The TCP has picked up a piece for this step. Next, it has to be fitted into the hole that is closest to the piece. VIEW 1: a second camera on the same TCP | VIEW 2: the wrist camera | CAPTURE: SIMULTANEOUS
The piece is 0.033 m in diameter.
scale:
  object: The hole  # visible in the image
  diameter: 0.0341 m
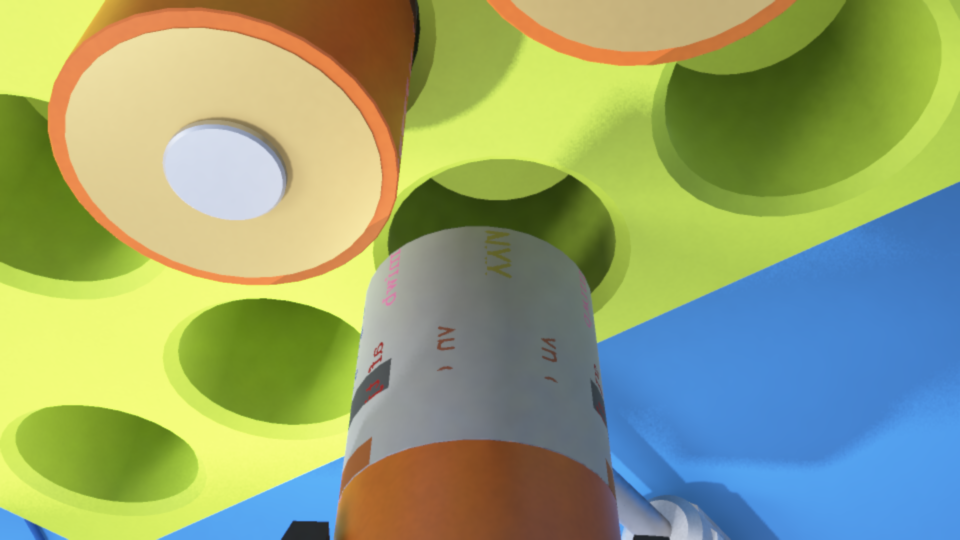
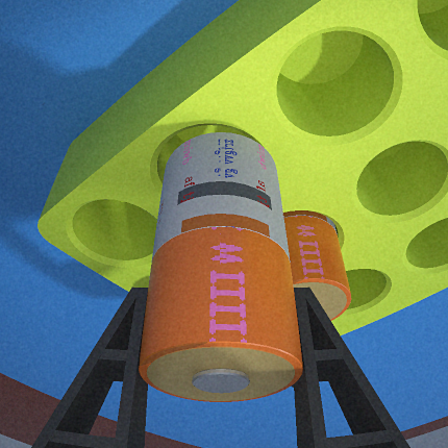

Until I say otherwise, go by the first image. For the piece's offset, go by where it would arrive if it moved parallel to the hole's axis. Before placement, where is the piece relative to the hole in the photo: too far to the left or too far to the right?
It's too far to the left.

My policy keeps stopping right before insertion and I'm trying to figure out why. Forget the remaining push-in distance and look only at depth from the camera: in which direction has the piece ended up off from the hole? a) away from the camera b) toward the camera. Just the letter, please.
a

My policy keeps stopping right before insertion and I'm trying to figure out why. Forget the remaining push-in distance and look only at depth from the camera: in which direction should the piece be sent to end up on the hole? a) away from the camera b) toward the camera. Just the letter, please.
b
